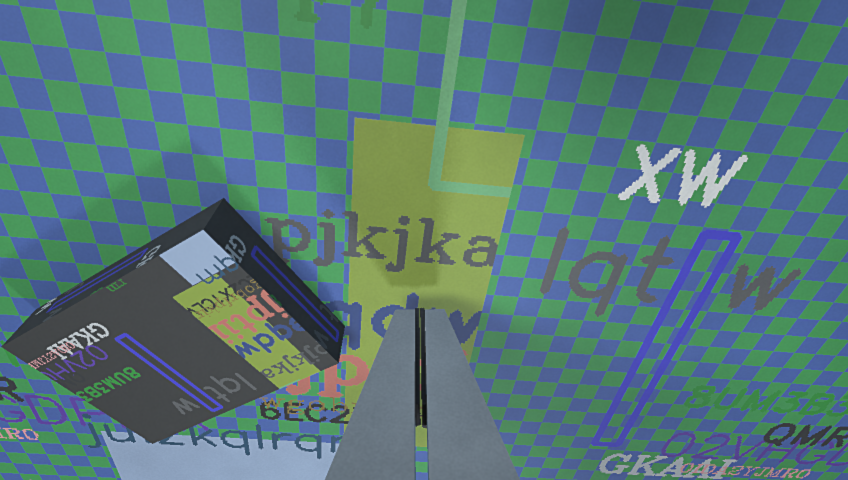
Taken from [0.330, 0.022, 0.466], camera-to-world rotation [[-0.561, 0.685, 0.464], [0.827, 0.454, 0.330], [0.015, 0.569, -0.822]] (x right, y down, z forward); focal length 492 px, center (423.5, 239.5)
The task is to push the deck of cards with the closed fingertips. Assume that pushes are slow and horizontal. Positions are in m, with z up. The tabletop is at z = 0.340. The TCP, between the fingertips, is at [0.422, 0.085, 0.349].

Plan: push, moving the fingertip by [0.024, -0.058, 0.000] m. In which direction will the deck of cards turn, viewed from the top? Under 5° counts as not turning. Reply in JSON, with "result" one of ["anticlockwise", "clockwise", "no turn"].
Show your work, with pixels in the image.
The push goes from [419, 318] to [218, 290].
In the image, it goes mostly left.
The center of mass is at [183, 335].
The push's line passes above the center of mass.
Pushing left, above the center of mass, turns it counterclockwise.
Answer: {"result": "anticlockwise"}

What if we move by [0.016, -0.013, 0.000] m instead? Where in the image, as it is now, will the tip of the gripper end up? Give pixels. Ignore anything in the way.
[358, 332]
